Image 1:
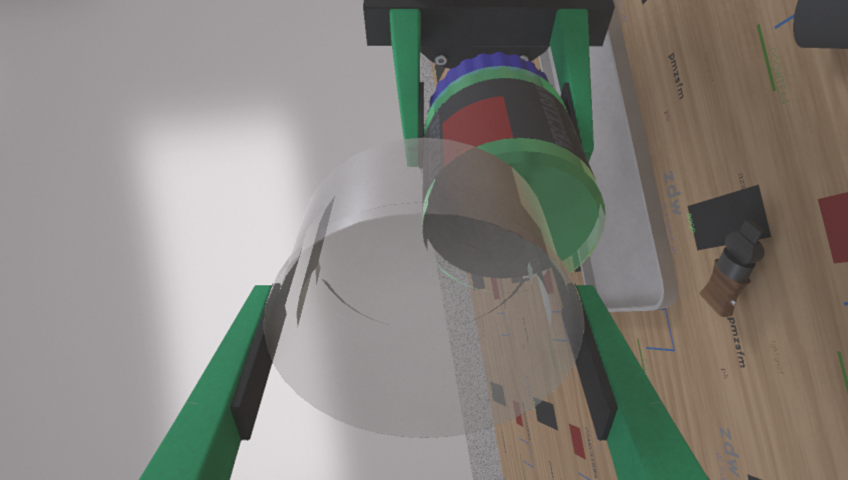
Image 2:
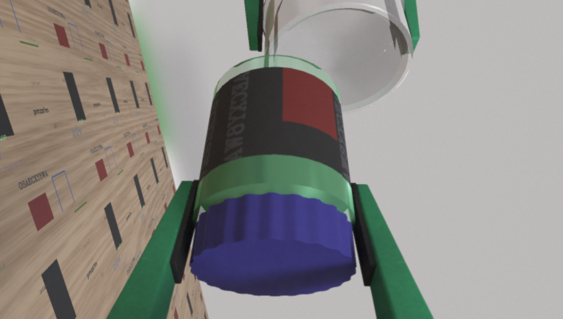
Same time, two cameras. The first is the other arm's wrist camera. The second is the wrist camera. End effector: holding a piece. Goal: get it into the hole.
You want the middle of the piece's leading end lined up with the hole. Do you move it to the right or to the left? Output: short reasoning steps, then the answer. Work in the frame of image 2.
Leading end at x=276, y=103, hole at x=336, y=69
Gap along the axis ≈ 13.2 mm
Pushed straight in, it lands at x=276, y=78
Its miss has a component of 60.4 px to the left
Scale that way ≈ 2.53 px/mm
Offset = 60.4 / 2.53 = 23.9 mm
Answer: right
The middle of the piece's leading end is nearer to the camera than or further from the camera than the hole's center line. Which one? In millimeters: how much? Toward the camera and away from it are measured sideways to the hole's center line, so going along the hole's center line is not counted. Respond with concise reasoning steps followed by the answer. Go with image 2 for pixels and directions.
Image 2: leading end at x=276, y=103, hole at x=336, y=69
Image 1: leading end at x=513, y=234, hole at x=424, y=248
Let g be the gap along the axis, d the offset away from image 2's camera, and s the offset to the right in image 2
s ≈ -23.8 mm
In image 2 it looks 9.0 mm out along the axis: 0.7 g + 0.71 d + 0.08 s = 9.0
In image 1 it looks 3.7 mm out along the axis: 0.61 g - 0.79 d + 0.1 s = 3.7
Solving: g = 13.1 mm, d = 2.4 mm
Answer: further, 2.4 mm
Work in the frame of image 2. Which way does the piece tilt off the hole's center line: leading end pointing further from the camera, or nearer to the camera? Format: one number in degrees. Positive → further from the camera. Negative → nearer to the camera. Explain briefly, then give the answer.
If it were straight, the piece would be seen about 49° from end-on
It's seen about 45° from end-on
Its back end leans 49 - 45 = 4° nearer to the camera, so its leading end points further from the camera
Answer: 4
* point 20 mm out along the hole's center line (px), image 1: x=424, y=202
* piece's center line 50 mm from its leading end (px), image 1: x=495, y=137
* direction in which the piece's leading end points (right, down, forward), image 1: [-0.01, 0.65, -0.76]
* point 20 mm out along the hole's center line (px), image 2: x=341, y=108
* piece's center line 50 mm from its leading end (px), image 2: x=274, y=221
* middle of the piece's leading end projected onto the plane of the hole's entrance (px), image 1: x=521, y=266
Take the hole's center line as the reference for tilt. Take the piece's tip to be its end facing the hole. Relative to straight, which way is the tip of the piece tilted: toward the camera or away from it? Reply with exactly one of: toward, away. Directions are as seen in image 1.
away
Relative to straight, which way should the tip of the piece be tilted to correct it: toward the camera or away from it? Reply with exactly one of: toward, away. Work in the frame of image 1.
toward
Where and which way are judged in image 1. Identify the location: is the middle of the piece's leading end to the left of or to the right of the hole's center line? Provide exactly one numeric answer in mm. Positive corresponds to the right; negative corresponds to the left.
22.3
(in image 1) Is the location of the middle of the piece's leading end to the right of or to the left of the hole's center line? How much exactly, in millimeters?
right, 22.3 mm
